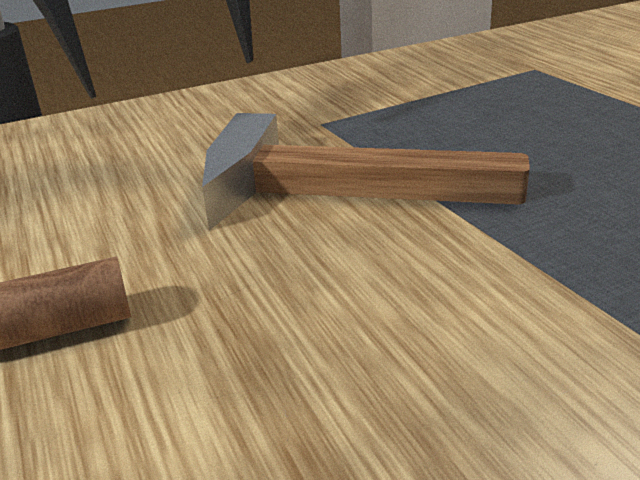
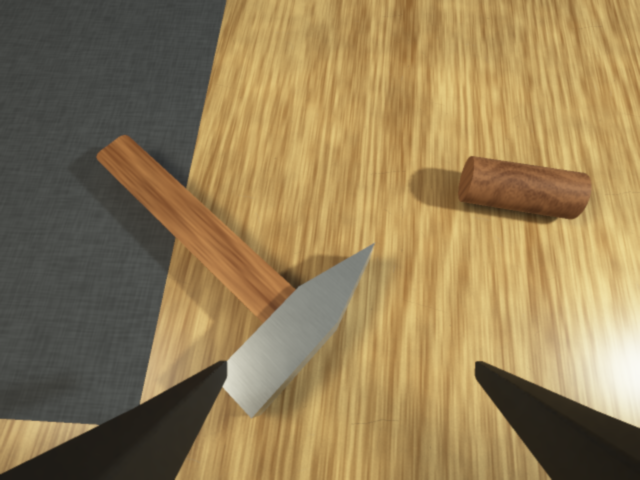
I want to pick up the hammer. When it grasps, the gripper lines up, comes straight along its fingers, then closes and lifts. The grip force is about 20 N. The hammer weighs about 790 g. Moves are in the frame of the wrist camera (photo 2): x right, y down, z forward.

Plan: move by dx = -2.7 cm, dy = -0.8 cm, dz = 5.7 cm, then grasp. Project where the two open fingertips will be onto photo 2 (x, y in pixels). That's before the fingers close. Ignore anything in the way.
(206, 321) and (388, 321)

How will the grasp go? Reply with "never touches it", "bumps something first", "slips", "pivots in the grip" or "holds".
slips
